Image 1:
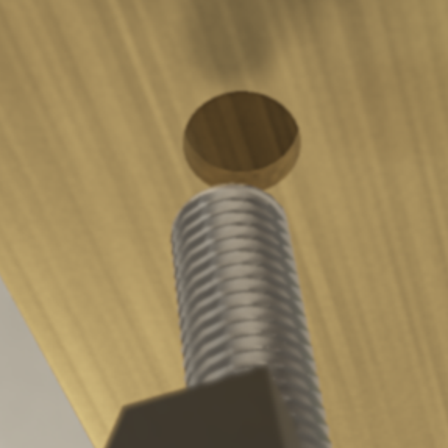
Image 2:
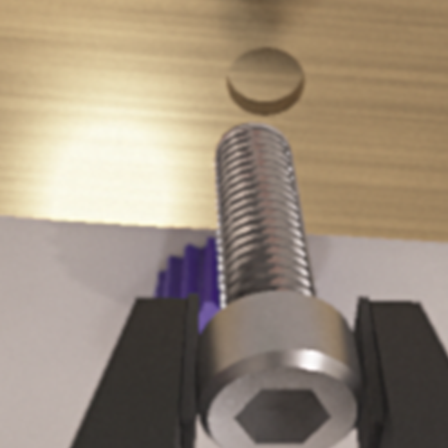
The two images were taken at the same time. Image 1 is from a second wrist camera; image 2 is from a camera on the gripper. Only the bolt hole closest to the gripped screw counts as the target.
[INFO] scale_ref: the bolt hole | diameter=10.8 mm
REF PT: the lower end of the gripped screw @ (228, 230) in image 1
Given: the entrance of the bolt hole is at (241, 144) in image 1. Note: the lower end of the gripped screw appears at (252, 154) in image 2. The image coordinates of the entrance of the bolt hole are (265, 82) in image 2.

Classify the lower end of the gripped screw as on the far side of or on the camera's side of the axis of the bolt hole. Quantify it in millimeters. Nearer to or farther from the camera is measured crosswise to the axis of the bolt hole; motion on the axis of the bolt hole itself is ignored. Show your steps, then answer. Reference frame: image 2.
Image 2: tip at (252, 154), bolt hole at (265, 82)
Image 1: tip at (228, 230), bolt hole at (241, 144)
Let g be the gap along the axis, d the offset away from image 2's camera, and s the offset to the right in image 2
s ≈ -1.8 mm
In image 2 it looks 8.6 mm out along the axis: 0.54 g + 0.84 d + 0.01 s = 8.6
In image 1 it looks -1.2 mm across the axis (right is positive): -0.92 d + 0.38 s = -1.2
Solving: g = 15.1 mm, d = 0.6 mm
Answer: far side, 0.6 mm

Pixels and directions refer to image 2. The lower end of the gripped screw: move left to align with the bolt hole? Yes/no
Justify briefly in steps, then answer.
Tip at (252, 154), bolt hole at (265, 82)
Gap along the axis ≈ 15.1 mm
Pushed straight in, it lands at (252, 86)
Its miss has a component of 13.5 px left
Scale that way ≈ 7.33 px/mm
Offset = 13.5 / 7.33 = 1.8 mm
Answer: no

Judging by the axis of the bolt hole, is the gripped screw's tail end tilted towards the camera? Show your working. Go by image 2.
Tip at (252, 154)
30 mm back along its center line: (271, 318)
If it were straight, that would be at (254, 333)
The difference has a component of 14.1 px towards the camera
At about 6.55 px/mm, that's 14.1 / 6.55 = 2.2 mm
Its tail end leans asin(2.2 / 30) = 4° that way, so its tip points away from the camera
Answer: yes
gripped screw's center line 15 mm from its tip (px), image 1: (247, 353)
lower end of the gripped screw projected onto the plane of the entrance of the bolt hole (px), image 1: (228, 129)

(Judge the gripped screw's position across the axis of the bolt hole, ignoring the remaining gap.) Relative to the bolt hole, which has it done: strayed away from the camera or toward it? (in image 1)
toward

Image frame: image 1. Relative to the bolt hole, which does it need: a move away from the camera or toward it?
away
